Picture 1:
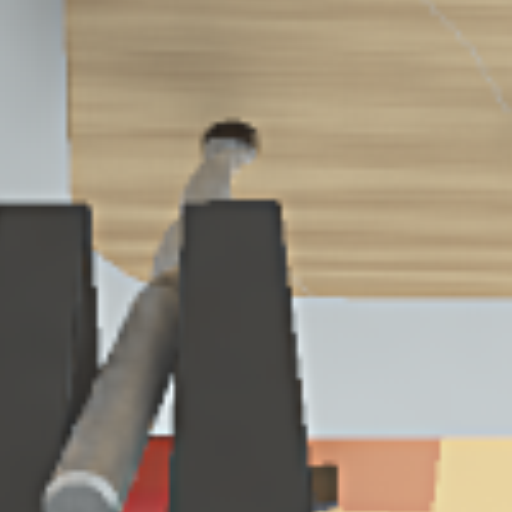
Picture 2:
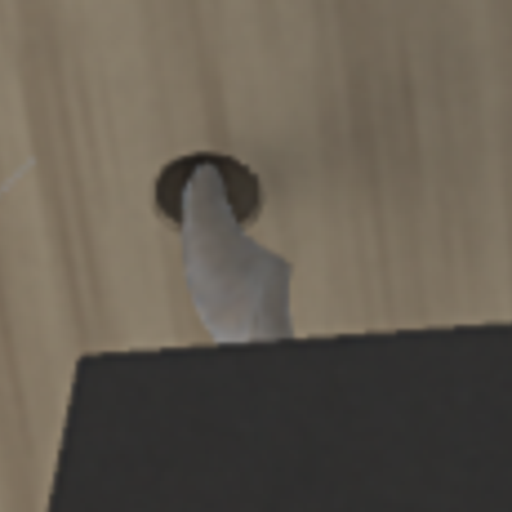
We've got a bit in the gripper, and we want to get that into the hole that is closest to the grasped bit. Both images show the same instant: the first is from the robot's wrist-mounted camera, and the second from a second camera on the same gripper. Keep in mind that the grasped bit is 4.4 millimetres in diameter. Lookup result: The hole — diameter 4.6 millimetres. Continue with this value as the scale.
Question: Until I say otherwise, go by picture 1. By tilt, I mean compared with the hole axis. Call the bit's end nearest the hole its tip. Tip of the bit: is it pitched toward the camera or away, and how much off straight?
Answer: Away, 20°

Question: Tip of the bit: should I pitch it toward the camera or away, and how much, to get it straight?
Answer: Toward, 20°

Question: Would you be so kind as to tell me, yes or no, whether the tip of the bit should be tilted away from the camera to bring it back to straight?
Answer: No

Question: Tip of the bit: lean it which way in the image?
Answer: Left
